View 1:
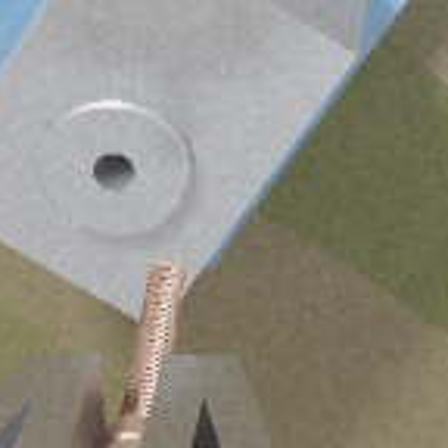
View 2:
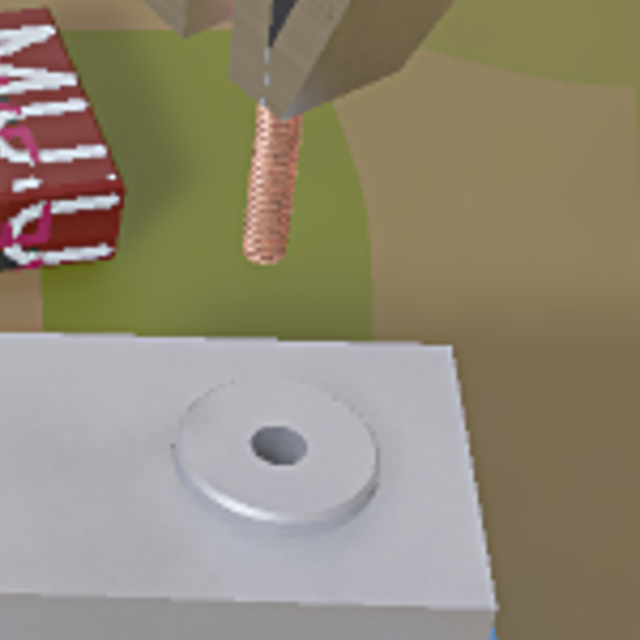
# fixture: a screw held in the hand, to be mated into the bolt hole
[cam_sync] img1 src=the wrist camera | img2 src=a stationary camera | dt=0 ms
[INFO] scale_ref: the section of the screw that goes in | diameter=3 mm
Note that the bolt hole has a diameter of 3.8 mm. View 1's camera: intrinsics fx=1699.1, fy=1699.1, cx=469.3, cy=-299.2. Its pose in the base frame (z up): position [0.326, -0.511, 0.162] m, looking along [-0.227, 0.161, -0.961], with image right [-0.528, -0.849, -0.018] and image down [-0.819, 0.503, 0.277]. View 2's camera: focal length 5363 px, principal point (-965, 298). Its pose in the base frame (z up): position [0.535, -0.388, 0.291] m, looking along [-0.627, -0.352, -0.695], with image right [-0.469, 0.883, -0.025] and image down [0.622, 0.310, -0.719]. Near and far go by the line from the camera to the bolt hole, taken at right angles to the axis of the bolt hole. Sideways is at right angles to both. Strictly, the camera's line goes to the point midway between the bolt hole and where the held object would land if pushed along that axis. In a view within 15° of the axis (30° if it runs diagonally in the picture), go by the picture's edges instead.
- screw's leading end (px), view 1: (167, 274)
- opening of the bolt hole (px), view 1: (114, 172)
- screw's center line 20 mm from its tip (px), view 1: (134, 443)
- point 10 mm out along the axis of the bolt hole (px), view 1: (87, 237)
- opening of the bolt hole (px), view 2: (278, 445)
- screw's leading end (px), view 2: (264, 250)
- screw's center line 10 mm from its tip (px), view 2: (277, 134)
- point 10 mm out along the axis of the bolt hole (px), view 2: (299, 340)
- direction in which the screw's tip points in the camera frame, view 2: [0.06, 0.76, 0.65]
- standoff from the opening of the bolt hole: 12 mm
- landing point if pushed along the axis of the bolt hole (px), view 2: (241, 372)
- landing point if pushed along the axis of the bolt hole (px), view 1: (191, 196)
